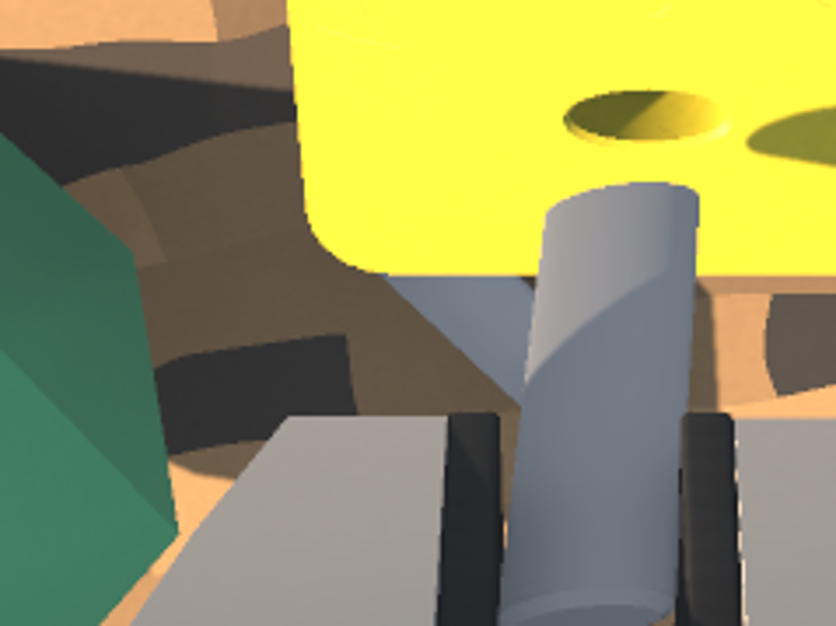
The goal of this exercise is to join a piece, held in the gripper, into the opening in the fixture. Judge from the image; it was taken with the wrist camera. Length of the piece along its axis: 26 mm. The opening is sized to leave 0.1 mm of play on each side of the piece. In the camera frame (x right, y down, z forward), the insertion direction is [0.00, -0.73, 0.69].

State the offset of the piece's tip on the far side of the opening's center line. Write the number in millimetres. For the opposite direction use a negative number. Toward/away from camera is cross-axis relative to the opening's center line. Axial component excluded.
-1
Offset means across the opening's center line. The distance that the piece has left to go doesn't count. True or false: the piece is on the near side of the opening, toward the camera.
True
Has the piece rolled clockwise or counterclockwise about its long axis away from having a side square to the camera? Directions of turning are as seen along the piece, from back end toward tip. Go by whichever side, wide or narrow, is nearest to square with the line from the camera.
counterclockwise
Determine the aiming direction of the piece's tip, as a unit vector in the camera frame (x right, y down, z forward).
[0.07, -0.73, 0.68]
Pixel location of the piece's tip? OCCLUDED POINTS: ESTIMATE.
(622, 201)
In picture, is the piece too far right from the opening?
No
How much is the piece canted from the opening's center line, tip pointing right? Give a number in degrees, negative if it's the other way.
4
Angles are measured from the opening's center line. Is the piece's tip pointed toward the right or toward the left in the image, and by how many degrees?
Toward the right, 4°
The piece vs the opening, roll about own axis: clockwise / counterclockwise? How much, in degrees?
counterclockwise, 14 degrees
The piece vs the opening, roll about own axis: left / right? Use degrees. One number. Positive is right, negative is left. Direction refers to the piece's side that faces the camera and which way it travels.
-14
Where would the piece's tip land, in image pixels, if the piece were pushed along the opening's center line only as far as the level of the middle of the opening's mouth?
(621, 98)
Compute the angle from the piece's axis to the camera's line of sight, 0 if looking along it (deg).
39 degrees
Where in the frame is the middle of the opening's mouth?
(648, 120)
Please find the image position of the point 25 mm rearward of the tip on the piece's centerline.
(586, 601)
